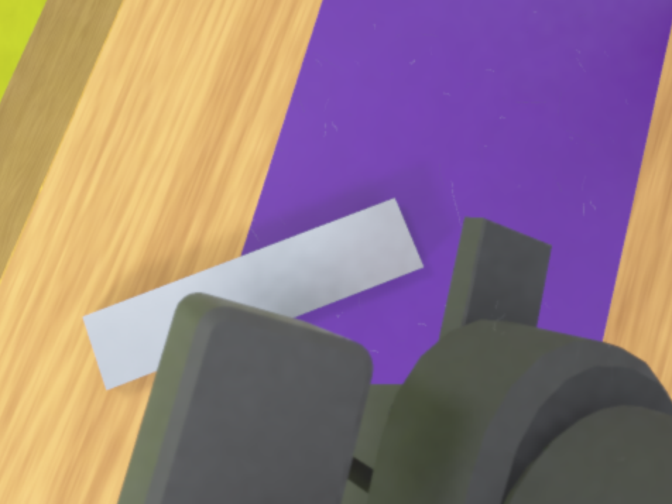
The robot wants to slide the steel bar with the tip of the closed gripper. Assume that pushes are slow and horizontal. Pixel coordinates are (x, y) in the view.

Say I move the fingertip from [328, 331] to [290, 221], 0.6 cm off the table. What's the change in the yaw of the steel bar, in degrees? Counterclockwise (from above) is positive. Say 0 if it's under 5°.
31
